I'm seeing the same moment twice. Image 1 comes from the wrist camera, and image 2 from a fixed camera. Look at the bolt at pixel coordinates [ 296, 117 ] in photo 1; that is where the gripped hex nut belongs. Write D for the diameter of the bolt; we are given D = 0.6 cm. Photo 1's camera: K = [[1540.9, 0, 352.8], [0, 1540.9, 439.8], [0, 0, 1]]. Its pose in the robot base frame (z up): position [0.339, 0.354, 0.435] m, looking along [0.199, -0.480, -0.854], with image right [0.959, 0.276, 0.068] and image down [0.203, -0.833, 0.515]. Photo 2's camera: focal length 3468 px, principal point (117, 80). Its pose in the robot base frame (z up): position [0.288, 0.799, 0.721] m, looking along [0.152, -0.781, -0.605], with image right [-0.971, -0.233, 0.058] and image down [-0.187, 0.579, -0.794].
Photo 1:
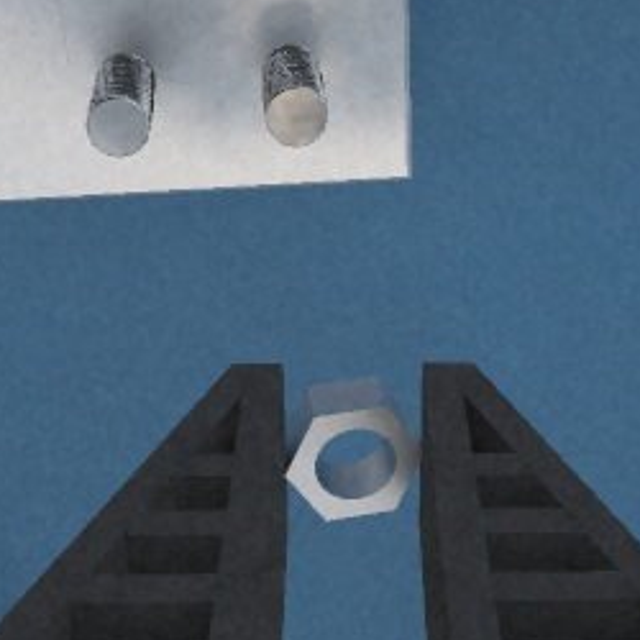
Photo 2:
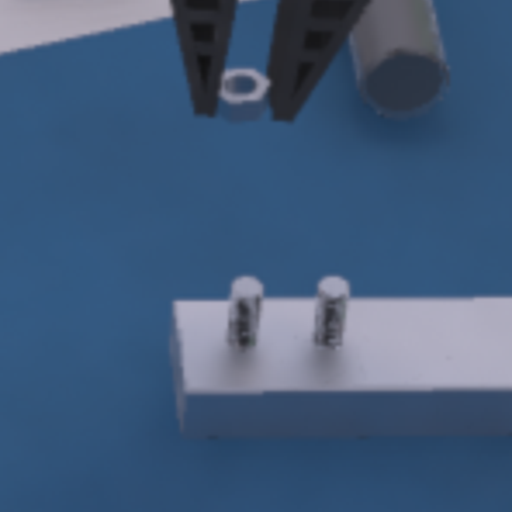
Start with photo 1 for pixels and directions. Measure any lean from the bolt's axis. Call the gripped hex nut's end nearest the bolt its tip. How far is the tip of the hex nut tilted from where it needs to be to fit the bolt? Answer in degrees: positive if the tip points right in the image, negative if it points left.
-5°
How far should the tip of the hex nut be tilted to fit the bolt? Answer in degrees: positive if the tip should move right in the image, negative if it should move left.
+5°
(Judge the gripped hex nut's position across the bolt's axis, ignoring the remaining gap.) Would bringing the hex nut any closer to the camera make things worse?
No
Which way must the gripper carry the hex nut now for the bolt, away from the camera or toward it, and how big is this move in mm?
Toward the camera, 15.8 mm.
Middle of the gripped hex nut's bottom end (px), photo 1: (345, 431)
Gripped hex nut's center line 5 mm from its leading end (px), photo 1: (355, 464)
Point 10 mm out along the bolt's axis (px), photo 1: (300, 156)
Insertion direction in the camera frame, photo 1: [-0.07, -0.52, 0.85]
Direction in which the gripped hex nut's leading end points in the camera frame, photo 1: [-0.16, -0.51, 0.84]
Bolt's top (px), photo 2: (247, 286)
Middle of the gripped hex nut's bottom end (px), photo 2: (241, 107)
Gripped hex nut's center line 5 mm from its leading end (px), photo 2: (240, 85)
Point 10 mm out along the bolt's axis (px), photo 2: (251, 245)
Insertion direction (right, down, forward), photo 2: [-0.06, 0.79, 0.61]
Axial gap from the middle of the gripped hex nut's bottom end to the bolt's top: 30.4 mm
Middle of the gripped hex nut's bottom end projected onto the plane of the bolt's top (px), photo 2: (228, 232)
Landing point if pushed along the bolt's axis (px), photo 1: (325, 271)
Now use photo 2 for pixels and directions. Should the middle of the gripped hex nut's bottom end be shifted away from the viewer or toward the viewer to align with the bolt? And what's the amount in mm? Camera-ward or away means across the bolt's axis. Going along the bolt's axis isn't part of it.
Toward, 15.1 mm
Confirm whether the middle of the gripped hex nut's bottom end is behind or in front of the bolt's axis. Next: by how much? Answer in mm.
Behind, 15.1 mm
